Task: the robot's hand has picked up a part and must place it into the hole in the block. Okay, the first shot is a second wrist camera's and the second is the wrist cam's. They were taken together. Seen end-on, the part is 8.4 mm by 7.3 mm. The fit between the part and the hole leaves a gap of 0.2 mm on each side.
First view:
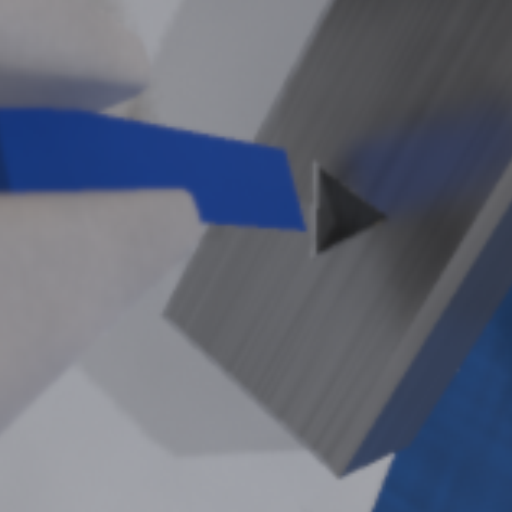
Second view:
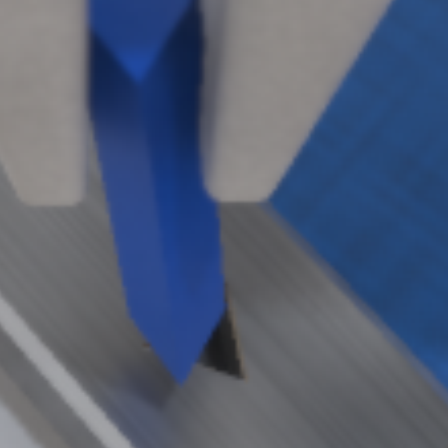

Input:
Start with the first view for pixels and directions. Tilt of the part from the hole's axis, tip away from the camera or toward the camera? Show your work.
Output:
Tip at (274, 197)
30 mm back along its center line: (90, 175)
If it were straight, that would be at (66, 219)
The difference has a component of 26.4 px toward the camera
At about 9.61 px/mm, that's 26.4 / 9.61 = 2.7 mm
Its back end leans asin(2.7 / 30) = 5° that way, so its tip points away from the camera
=> Away
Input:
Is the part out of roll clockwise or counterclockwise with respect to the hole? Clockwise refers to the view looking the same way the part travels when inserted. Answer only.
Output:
Clockwise
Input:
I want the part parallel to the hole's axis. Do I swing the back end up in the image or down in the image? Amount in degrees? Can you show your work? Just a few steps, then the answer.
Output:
Tip at (274, 197)
30 mm back along its center line: (90, 175)
If it were straight, that would be at (66, 219)
The difference has a component of 40.9 px up in the image
At about 12.77 px/mm, that's 40.9 / 12.77 = 3.2 mm
Its back end leans asin(3.2 / 30) = 6° that way, so its tip points down in the image
=> Down, 6°
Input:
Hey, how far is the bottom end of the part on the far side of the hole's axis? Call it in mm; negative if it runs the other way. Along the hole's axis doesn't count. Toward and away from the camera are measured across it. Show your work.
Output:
The first view: tip at (274, 197), hole at (337, 213)
The second view: tip at (178, 336), hole at (206, 336)
Let g be the gap along the axis, d the offset away from the first view's camera, and s the offset downward in the first view
s ≈ -2.3 mm
In the first view it looks 5.9 mm out along the axis: 0.51 g + 0.86 d + 0.01 s = 5.9
In the second view it looks -0.3 mm out along the axis: 0.36 g - 0.93 d - 0.02 s = -0.3
Solving: g = 6.6 mm, d = 2.9 mm
=> +2.9
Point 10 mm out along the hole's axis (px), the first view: (283, 220)
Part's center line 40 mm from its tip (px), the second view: (139, 52)
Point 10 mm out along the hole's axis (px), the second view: (211, 295)
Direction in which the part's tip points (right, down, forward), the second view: [0.15, 0.43, 0.89]
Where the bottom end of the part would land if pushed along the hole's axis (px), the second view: (176, 362)
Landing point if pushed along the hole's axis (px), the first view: (310, 193)
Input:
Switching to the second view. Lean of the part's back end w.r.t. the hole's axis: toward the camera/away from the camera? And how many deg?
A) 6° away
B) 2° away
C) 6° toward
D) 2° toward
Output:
A
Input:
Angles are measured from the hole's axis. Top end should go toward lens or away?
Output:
toward
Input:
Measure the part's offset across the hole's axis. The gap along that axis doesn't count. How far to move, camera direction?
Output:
2.8 mm away from the camera.
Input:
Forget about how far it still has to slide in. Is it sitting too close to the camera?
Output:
Yes
